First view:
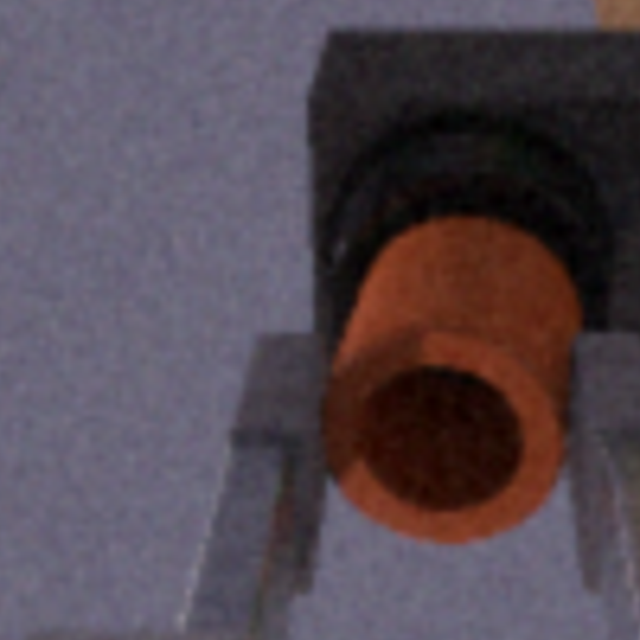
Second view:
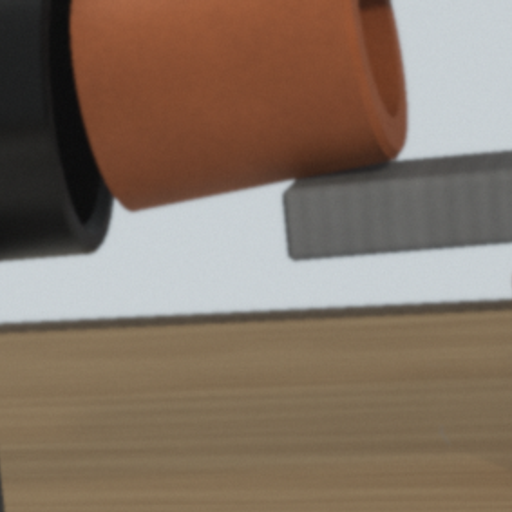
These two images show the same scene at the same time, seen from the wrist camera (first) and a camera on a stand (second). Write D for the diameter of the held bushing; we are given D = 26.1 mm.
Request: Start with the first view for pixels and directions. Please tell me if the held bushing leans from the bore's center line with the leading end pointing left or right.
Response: right
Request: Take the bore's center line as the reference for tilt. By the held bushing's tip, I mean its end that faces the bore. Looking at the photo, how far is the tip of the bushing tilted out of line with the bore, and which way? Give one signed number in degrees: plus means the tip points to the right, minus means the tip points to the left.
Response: 7°
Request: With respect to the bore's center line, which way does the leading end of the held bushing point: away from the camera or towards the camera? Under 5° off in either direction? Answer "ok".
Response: ok
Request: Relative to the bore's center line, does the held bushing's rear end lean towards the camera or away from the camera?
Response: away
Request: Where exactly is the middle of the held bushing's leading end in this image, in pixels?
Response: (469, 318)
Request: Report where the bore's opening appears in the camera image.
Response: (469, 304)
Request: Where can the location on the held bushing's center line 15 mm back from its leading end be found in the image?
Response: (455, 376)
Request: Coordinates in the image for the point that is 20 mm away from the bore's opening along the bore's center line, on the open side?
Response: (471, 373)
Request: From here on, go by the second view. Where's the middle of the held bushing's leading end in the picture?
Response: (111, 93)
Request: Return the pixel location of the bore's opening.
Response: (82, 96)
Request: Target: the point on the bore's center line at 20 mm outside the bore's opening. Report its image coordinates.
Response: (266, 77)
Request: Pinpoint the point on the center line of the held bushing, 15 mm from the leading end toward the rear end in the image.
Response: (246, 64)
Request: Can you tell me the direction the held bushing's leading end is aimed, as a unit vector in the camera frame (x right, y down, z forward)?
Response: [-0.92, 0.16, 0.37]
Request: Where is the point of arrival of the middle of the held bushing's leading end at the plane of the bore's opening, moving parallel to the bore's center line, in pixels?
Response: (81, 96)
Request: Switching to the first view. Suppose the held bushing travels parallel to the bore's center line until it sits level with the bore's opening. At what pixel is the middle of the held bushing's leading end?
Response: (469, 307)
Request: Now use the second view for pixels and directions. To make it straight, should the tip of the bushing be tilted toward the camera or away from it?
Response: The tip should be tilted 3° toward the camera.
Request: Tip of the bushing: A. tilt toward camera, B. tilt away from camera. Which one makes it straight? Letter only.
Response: A
